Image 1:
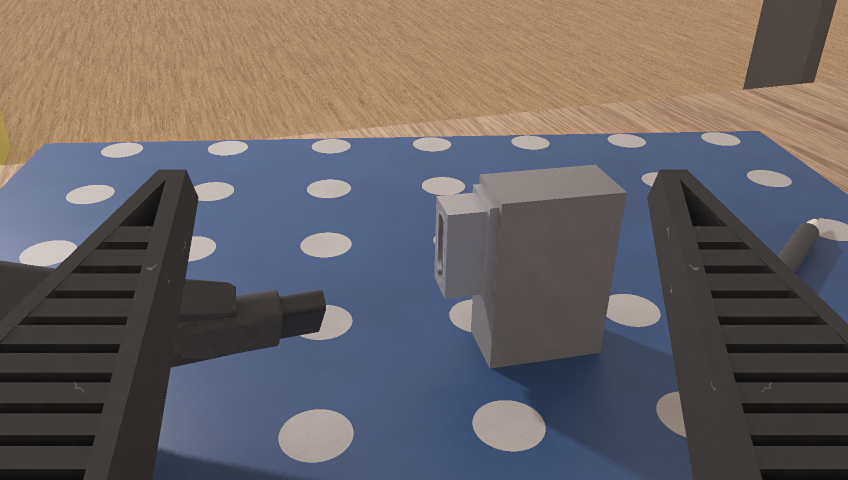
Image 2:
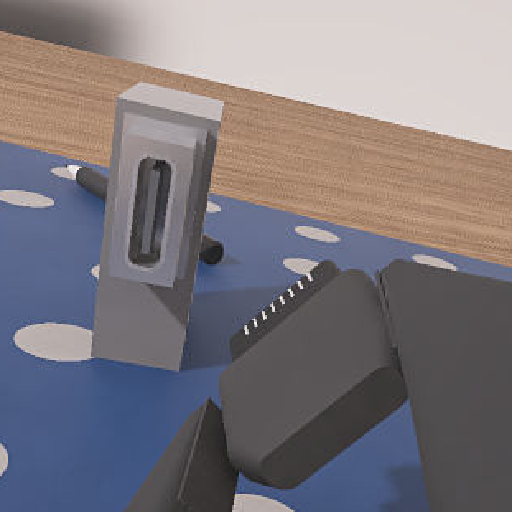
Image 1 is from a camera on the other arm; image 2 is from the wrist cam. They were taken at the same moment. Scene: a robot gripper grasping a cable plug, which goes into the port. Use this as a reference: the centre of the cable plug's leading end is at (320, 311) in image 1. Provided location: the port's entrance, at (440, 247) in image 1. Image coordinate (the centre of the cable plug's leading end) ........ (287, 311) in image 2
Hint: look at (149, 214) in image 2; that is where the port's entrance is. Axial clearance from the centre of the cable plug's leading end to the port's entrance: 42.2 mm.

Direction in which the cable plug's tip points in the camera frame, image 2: [-0.18, -0.48, 0.86]
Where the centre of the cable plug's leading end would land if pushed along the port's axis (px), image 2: (276, 242)
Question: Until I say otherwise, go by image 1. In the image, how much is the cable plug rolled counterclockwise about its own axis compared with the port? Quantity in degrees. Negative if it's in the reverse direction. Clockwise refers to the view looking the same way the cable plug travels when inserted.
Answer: -38
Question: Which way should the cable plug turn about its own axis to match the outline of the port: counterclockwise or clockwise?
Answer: Counterclockwise
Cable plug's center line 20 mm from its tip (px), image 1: (248, 323)
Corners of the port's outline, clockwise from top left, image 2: (140, 154), (173, 162), (158, 269), (127, 263)
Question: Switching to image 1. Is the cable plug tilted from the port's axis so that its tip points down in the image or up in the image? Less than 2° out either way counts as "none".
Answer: Up
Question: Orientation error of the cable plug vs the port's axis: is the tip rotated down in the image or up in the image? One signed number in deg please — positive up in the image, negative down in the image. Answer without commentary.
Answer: +3
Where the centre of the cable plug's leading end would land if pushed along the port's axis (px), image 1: (464, 294)
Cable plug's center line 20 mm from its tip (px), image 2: (307, 363)
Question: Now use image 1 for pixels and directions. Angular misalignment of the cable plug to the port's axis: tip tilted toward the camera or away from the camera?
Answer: Away
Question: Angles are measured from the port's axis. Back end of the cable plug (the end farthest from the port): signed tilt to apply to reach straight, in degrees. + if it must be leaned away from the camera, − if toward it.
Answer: 5°
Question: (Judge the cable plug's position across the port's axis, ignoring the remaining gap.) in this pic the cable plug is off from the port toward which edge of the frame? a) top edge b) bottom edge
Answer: b
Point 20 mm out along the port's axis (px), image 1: (380, 254)
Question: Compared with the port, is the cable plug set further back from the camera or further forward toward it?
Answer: Further forward
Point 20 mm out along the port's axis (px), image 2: (137, 240)
